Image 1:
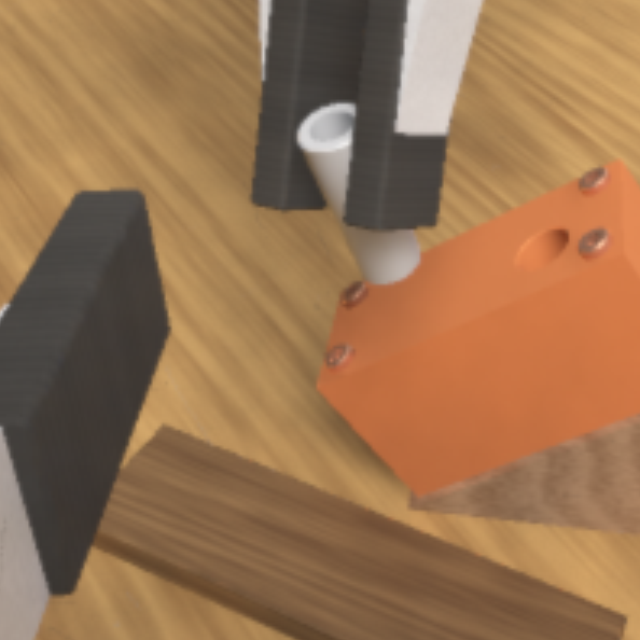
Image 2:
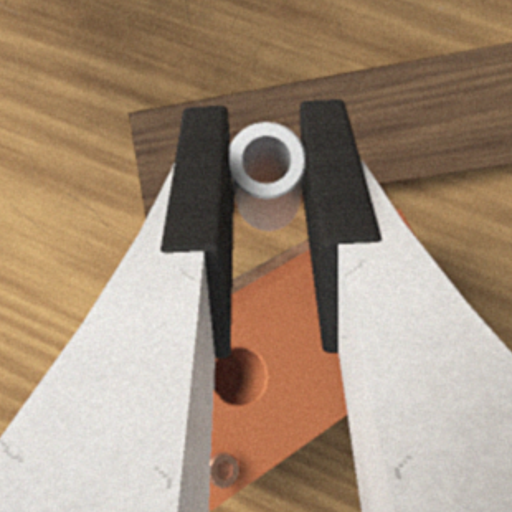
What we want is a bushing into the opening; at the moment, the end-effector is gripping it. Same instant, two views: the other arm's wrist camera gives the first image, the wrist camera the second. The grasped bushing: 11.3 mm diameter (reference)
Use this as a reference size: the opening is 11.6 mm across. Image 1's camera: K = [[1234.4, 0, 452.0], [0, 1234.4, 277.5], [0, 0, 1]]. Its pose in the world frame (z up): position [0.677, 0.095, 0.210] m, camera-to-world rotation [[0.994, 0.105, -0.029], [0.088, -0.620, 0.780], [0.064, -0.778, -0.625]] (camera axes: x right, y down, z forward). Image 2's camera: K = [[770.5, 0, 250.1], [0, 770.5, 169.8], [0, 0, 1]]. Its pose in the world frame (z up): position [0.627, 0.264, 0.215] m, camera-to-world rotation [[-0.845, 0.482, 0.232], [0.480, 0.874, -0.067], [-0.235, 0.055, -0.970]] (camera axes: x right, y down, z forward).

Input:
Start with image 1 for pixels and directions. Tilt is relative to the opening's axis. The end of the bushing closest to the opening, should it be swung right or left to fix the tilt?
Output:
It should be swung right.

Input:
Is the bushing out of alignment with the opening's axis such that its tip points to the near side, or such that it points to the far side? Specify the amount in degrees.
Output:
16 degrees to the far side

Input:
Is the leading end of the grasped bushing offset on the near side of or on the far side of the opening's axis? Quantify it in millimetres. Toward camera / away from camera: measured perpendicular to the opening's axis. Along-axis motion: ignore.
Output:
21 mm to the near side

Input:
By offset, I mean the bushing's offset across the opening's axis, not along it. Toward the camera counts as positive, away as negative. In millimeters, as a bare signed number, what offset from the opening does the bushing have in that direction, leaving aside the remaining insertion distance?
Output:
21

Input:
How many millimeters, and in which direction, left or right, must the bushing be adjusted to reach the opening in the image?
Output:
23 mm, right
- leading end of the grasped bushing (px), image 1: [389, 259]
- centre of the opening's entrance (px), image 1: [542, 248]
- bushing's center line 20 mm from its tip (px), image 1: [352, 175]
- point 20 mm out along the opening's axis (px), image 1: [488, 175]
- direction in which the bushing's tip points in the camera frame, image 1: [0.26, 0.67, 0.70]
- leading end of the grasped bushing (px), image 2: [268, 200]
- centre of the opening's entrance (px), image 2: [239, 376]
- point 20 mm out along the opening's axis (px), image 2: [273, 376]
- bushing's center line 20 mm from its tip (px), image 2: [267, 175]
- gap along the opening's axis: 29 mm
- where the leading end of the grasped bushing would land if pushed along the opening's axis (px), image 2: [223, 228]
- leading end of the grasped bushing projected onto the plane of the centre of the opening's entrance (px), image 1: [479, 369]
